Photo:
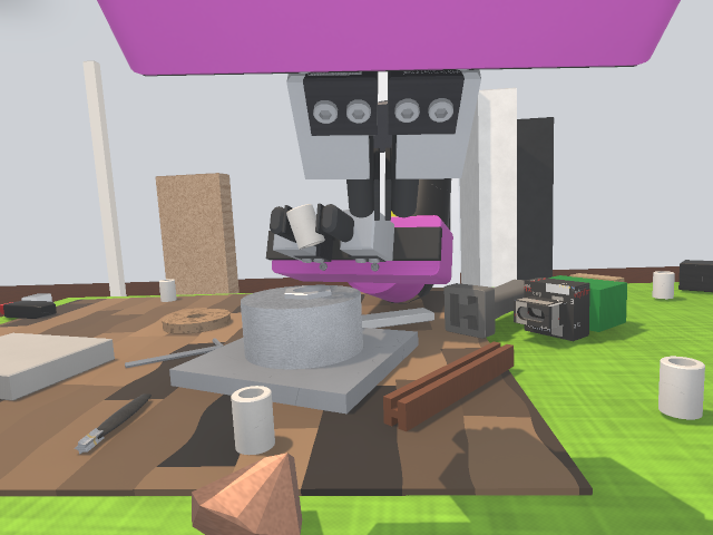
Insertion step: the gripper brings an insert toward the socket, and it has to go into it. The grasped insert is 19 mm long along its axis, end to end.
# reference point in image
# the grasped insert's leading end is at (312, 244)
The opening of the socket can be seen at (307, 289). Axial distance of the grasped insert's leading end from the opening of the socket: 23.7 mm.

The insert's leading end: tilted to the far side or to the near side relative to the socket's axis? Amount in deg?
Near side, 11°
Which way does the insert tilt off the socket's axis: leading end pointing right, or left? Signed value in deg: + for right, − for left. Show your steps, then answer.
Leading end at (312, 244)
10 mm back along its center line: (305, 225)
If it were straight, that would be at (310, 224)
The difference has a component of 5.6 px left
At about 2.03 px/mm, that's 5.6 / 2.03 = 2.8 mm
Its upper end leans asin(2.8 / 10) = 16° that way, so its leading end points right
So: 16
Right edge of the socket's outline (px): (322, 288)
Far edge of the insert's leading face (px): (312, 246)
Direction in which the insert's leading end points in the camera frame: [0.34, 0.94, -0.02]
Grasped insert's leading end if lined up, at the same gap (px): (305, 243)
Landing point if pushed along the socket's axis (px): (314, 291)
